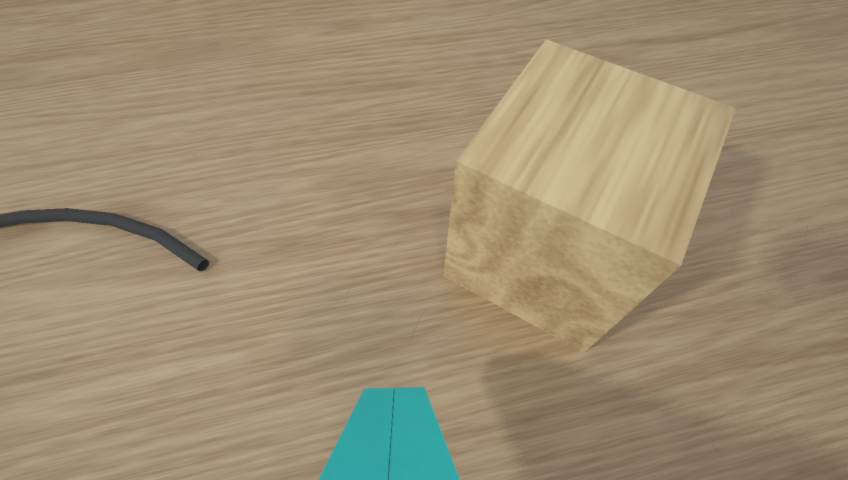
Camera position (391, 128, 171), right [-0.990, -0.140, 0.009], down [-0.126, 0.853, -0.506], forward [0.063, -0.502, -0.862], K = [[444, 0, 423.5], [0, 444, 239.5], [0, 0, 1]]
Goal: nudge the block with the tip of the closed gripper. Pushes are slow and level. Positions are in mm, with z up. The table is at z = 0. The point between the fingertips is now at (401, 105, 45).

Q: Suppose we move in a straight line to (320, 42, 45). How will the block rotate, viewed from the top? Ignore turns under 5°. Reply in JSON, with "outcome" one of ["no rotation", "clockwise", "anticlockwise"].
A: {"outcome": "anticlockwise"}

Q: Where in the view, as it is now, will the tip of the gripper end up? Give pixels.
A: (668, 236)

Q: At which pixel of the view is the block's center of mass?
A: (566, 205)
